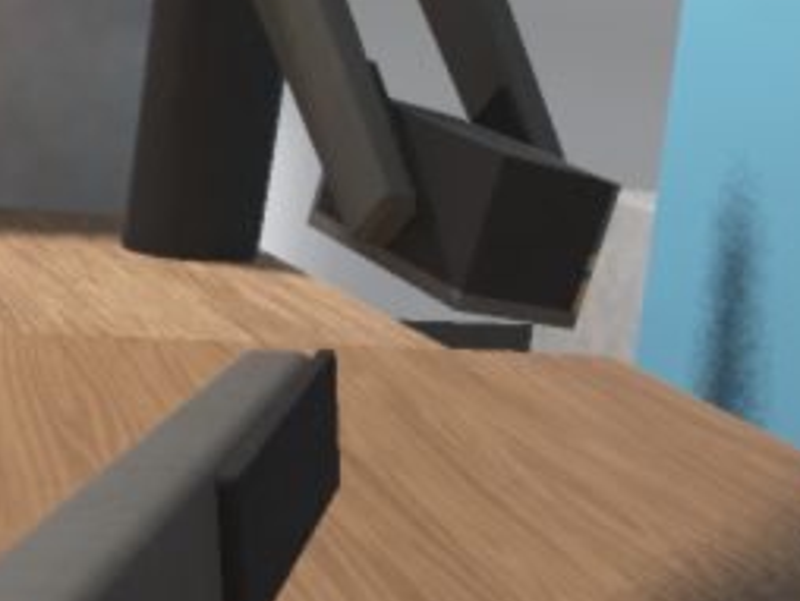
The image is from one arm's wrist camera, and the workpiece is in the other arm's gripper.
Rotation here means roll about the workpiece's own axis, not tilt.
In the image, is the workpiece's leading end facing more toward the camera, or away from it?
toward
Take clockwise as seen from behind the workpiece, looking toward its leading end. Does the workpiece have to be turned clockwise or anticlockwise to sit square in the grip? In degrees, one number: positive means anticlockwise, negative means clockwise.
-5
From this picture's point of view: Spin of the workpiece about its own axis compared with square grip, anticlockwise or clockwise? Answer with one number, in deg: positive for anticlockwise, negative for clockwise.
-5
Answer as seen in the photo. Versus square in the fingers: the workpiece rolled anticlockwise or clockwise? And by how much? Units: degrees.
clockwise, 5 degrees
